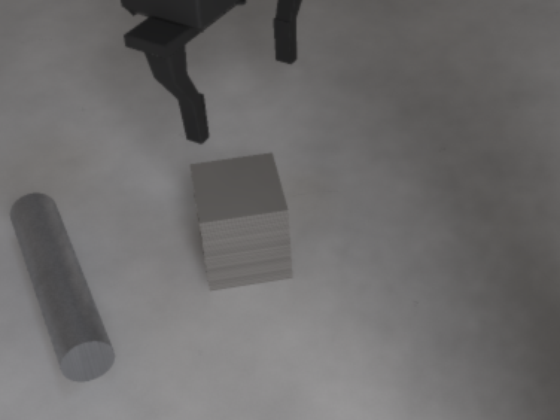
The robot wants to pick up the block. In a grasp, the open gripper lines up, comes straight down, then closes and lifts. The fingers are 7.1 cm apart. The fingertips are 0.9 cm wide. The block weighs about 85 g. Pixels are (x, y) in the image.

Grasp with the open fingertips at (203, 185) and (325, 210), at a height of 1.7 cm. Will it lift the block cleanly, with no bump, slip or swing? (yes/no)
no
